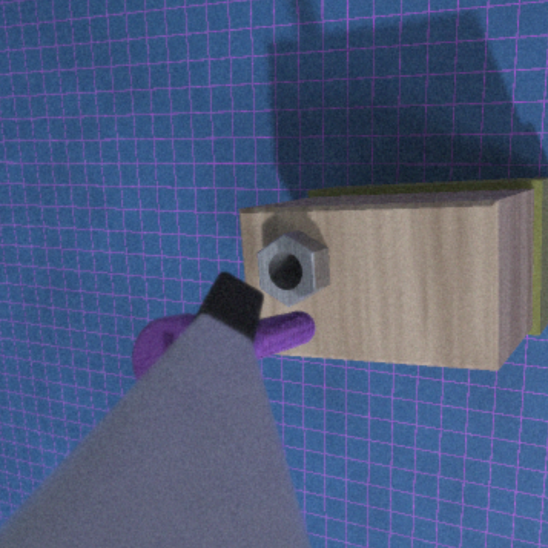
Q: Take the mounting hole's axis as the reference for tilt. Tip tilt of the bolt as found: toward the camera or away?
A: As found, the tip is tilted 8° away from the camera.

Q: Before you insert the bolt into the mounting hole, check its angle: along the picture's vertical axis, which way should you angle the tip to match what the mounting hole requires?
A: Up

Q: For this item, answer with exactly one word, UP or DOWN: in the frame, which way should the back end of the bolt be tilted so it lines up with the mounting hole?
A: DOWN

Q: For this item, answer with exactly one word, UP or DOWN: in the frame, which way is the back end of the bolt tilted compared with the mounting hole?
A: UP

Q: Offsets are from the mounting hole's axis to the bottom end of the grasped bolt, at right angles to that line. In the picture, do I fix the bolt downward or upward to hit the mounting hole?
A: Fix it upward in the picture.

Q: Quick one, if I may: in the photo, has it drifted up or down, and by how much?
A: Down, 13.8 mm

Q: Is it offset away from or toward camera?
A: Toward
